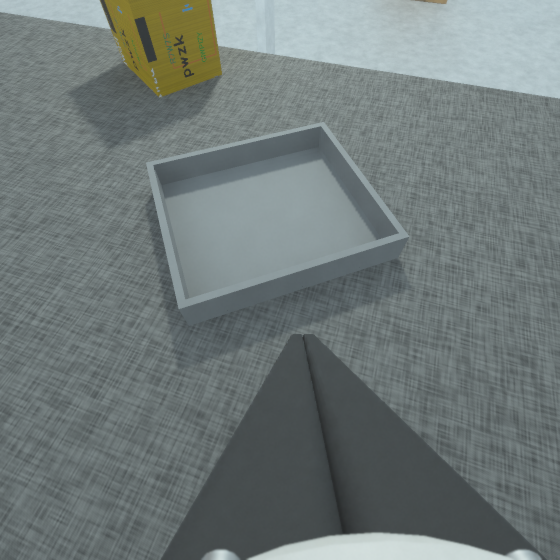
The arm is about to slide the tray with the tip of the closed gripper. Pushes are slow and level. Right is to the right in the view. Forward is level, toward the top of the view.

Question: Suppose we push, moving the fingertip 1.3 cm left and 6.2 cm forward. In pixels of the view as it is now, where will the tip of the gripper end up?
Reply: [276, 238]

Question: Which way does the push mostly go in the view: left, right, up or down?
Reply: up

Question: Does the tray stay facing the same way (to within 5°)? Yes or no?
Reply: Yes

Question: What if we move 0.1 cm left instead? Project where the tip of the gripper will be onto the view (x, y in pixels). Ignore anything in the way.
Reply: [301, 338]
